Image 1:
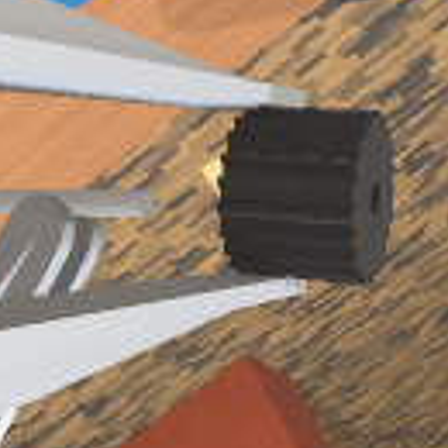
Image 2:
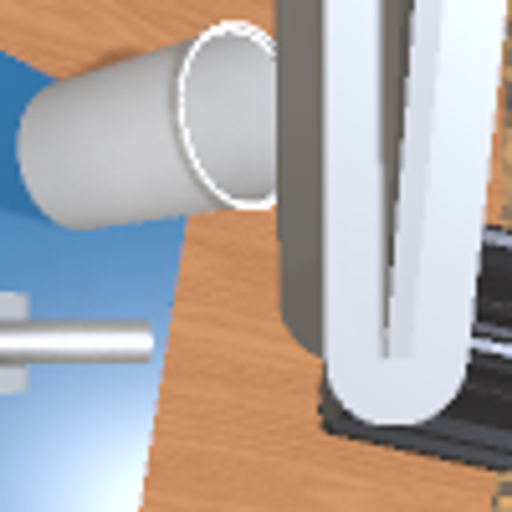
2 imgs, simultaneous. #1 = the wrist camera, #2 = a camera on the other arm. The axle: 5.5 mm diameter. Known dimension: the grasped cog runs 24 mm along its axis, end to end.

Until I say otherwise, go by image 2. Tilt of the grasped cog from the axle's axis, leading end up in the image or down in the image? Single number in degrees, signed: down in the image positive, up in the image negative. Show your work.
Leading end at (350, 317)
20 mm back along its center line: (502, 350)
If it were straight, that would be at (505, 317)
The difference has a component of 33.4 px down in the image
At about 7.73 px/mm, that's 33.4 / 7.73 = 4.3 mm
Its back end leans asin(4.3 / 20) = 12° that way, so its leading end points up in the image
So: -12
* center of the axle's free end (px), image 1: (146, 204)
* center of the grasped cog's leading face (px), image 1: (249, 189)
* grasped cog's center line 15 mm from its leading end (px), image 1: (327, 194)
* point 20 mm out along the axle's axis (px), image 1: (229, 205)
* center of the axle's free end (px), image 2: (149, 341)
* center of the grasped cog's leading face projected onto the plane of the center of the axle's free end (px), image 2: (147, 317)
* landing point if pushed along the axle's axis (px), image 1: (138, 188)
